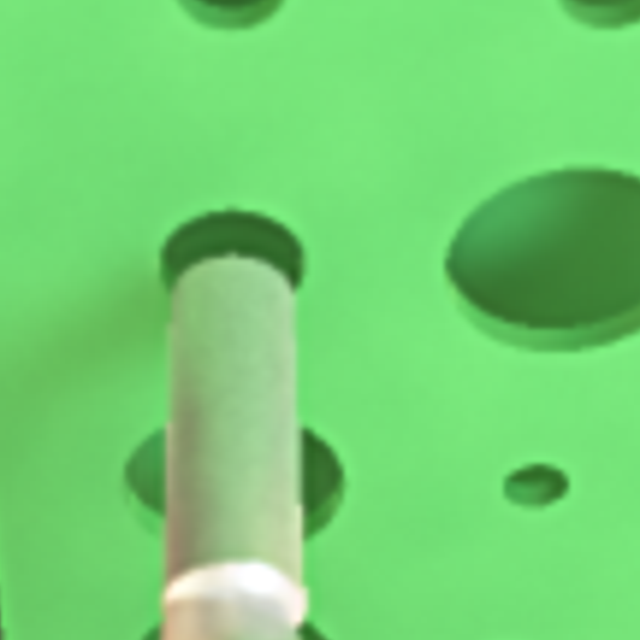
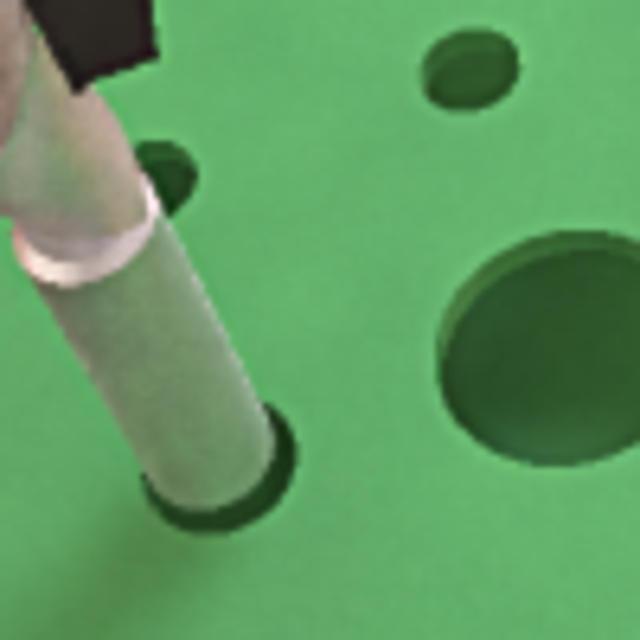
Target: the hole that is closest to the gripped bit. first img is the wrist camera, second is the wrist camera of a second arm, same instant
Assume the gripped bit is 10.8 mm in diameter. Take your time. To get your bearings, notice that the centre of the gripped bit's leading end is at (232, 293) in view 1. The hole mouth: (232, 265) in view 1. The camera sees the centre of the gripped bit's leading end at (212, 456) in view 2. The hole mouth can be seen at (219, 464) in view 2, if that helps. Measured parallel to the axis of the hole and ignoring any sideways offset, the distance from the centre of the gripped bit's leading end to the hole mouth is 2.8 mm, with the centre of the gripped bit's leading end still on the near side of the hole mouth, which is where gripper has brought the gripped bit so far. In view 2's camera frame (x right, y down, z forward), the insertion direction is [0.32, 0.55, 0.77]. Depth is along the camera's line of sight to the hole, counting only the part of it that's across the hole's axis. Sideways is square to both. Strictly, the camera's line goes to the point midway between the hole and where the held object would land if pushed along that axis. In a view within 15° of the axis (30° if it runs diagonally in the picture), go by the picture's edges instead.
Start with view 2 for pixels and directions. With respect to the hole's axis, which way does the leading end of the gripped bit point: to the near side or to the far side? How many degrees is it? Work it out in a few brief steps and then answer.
If it were straight, the gripped bit would be seen about 33° from end-on
It's seen about 33° from end-on
Its tail end leans 33 - 33 = 0°
Answer: 0 degrees
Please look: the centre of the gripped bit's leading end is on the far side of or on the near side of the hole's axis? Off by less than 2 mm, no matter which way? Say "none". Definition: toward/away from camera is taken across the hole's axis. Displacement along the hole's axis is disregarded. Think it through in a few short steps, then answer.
View 2: leading end at (212, 456), hole at (219, 464)
View 1: leading end at (232, 293), hole at (232, 265)
Let g be the gap along the axis, d the offset away from view 2's camera, and s the offset to the right in view 2
s ≈ -0.2 mm
In view 2 it looks 0.8 mm out along the axis: 0.54 g + 0.84 d = 0.8
In view 1 it looks 2.5 mm out along the axis: 0.67 g - 0.72 d - 0.16 s = 2.5
Solving: g = 2.8 mm, d = -0.8 mm
Answer: none
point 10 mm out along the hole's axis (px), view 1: (232, 342)
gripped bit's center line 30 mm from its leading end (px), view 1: (232, 554)
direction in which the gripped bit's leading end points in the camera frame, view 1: [0.00, -0.69, 0.72]
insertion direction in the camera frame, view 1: [0.00, -0.69, 0.72]
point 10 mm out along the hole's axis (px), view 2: (186, 404)
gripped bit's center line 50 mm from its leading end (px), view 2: (18, 101)
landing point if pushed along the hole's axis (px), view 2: (221, 472)
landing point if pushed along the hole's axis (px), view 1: (232, 272)
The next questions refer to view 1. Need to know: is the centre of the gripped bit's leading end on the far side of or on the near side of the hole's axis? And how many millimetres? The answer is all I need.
far side, 0.9 mm
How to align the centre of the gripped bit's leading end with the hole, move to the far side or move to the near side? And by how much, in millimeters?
near side, 0.9 mm
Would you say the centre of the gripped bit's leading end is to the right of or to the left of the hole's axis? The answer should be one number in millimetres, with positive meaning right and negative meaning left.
0.0
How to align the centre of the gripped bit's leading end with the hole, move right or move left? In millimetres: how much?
0.0 mm
